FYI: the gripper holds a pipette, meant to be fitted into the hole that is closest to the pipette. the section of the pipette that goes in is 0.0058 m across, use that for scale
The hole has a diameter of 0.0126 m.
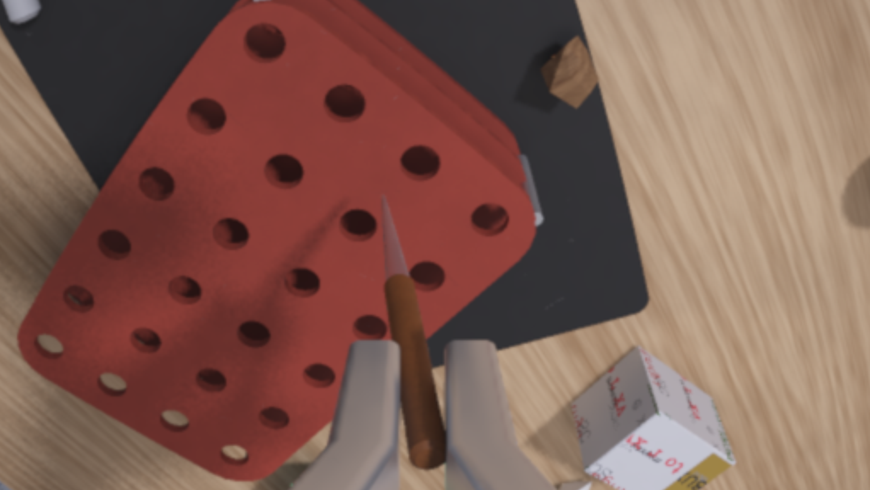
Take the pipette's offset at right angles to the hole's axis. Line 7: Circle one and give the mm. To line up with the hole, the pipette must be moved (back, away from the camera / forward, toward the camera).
Back, away from the camera, 1.2 mm

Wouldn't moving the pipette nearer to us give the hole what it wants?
No

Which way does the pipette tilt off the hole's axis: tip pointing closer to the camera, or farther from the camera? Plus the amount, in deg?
4.4° farther

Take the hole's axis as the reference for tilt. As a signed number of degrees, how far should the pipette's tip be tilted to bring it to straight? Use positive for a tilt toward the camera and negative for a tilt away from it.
+4.4°
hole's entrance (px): [420, 163]
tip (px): [382, 196]
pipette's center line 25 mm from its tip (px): [389, 235]
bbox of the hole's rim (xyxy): [399, 145, 440, 181]
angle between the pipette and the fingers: 7.7°
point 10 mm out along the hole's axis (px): [420, 177]
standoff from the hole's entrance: 0.0252 m
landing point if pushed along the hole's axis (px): [386, 158]
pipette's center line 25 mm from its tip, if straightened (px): [378, 242]
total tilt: 7.7°
